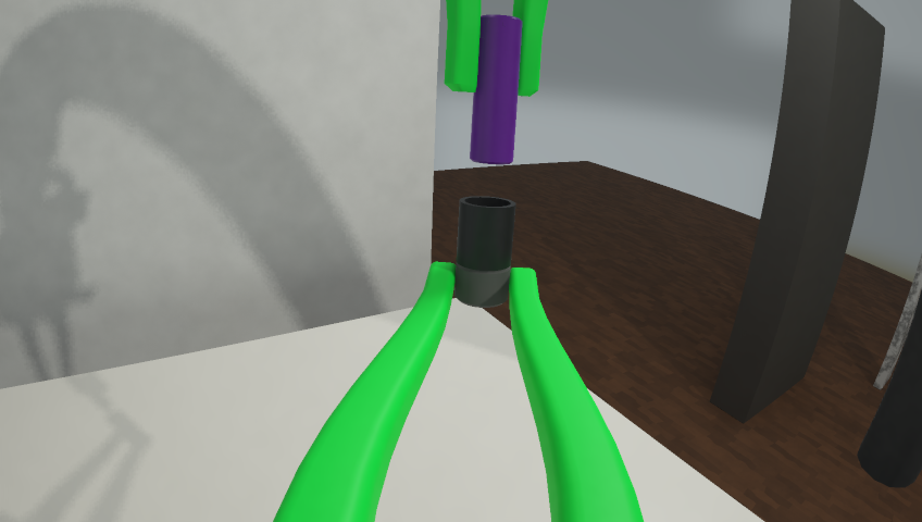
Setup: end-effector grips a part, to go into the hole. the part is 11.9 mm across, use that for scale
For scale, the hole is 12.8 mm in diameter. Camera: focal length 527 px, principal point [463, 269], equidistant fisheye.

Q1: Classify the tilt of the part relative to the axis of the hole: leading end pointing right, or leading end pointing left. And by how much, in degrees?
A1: 0°
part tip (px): [491, 161]
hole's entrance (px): [487, 201]
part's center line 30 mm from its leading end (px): [498, 52]
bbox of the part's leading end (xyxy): [471, 159, 510, 164]
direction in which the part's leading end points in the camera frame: [-0.06, 0.94, 0.32]
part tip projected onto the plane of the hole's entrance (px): [488, 201]
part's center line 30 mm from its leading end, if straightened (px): [498, 52]
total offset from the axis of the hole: 0.3 mm
